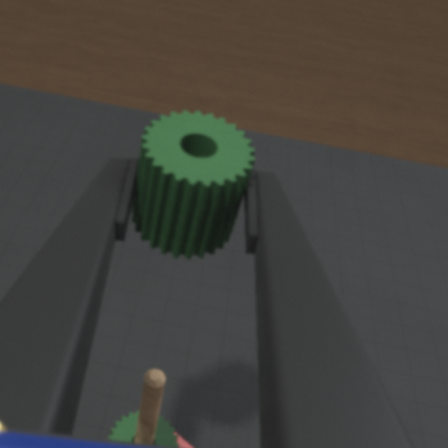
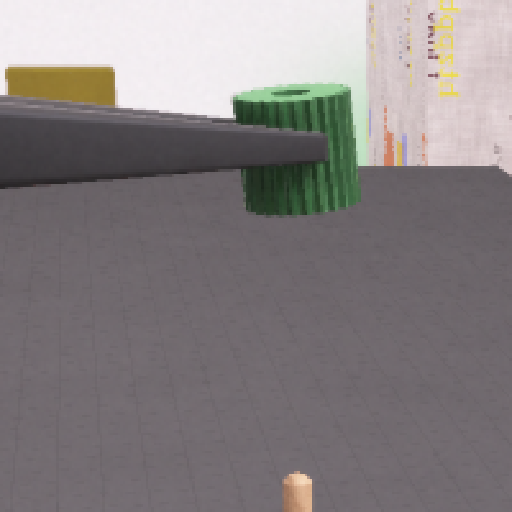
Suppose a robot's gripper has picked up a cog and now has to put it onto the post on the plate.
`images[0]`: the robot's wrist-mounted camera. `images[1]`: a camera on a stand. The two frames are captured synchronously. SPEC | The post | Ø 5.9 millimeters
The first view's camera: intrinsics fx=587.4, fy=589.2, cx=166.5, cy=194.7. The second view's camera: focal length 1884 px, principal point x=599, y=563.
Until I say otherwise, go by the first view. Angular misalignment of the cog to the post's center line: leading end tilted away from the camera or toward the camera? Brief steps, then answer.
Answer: If it were straight, the cog would be seen about 49° from end-on
It's seen about 44° from end-on
Its back end leans 49 - 44 = 5° toward the camera, so its leading end points away from the camera
Answer: away

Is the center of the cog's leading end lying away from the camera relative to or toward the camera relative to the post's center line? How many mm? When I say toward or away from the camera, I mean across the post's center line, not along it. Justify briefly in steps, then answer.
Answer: The first view: leading end at x=182, y=219, post at x=155, y=375
The second view: leading end at x=303, y=203, post at x=297, y=475
Let g be the gap along the axis, d the offset away from the first view's camera, and s the offset to the right in the first view
s ≈ 0.1 mm
In the first view it looks 32.9 mm out along the axis: 0.57 g + 0.82 d = 32.9
In the second view it looks 52.2 mm out along the axis: 0.96 g + 0.04 d - 0.28 s = 52.2
Solving: g = 54.3 mm, d = 2.4 mm
Answer: 2.4 mm away
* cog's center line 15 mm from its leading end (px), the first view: x=193, y=168
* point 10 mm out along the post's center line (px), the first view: x=159, y=352
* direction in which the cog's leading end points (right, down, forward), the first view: [-0.13, 0.71, 0.70]
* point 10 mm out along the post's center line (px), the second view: x=295, y=427
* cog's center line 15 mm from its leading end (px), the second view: x=294, y=125
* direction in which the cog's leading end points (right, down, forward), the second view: [0.05, 0.92, 0.39]
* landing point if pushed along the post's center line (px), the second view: x=309, y=474
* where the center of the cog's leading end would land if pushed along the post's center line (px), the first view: x=156, y=367
